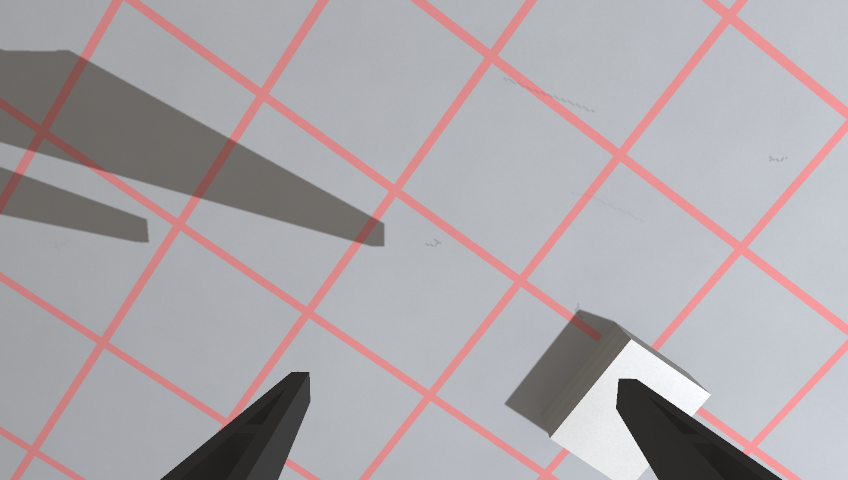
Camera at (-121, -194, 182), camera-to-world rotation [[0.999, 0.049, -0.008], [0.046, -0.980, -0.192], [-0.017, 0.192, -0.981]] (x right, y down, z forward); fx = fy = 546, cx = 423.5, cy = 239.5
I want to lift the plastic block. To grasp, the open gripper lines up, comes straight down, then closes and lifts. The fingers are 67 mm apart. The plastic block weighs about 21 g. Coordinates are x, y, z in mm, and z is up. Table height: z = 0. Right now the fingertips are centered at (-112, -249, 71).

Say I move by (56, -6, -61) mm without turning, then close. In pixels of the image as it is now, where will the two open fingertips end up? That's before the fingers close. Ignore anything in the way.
(520, 328) and (724, 332)

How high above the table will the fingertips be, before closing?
10 mm

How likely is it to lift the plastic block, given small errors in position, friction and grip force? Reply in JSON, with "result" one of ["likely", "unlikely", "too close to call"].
{"result": "unlikely"}

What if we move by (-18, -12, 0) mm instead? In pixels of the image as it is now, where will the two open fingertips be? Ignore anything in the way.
(230, 432) and (531, 438)

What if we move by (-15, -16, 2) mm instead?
(241, 454) and (544, 461)

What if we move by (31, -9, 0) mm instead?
(448, 433) and (753, 440)

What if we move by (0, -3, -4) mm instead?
(313, 390) and (610, 396)

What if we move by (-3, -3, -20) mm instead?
(314, 359) and (577, 365)

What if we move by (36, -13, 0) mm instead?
(472, 448) and (775, 455)

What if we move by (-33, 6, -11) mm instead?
(182, 333) and (464, 339)

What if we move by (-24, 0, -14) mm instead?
(223, 355) and (497, 361)
